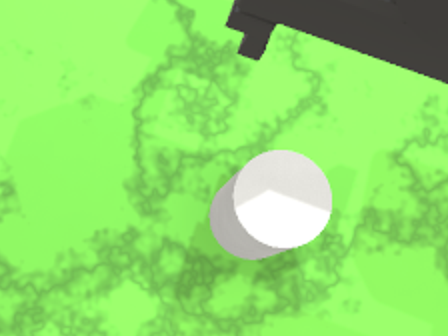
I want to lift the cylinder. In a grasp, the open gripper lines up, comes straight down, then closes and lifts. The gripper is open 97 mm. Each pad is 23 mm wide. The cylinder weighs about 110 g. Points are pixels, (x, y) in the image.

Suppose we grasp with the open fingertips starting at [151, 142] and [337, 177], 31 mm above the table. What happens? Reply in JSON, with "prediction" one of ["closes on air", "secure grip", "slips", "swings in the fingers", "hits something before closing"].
{"prediction": "slips"}
